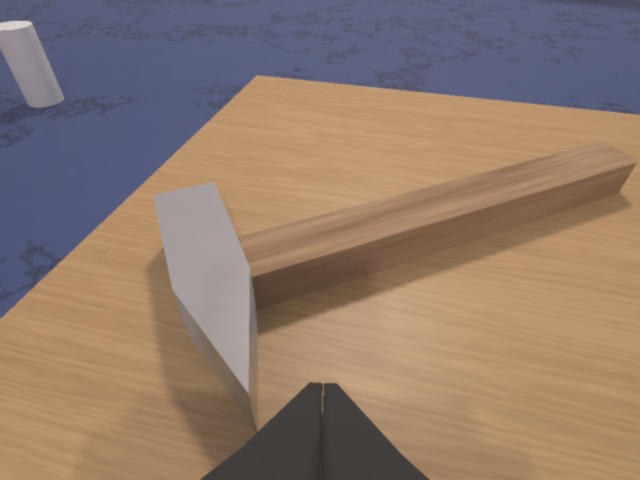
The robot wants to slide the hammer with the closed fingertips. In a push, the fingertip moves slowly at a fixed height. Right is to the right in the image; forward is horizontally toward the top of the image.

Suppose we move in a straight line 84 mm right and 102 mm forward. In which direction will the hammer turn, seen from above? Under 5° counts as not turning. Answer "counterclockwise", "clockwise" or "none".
counterclockwise

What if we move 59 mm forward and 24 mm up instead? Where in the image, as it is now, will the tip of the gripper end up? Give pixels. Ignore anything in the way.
(322, 220)

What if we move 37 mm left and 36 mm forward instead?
(225, 306)

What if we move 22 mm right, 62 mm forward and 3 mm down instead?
(373, 265)
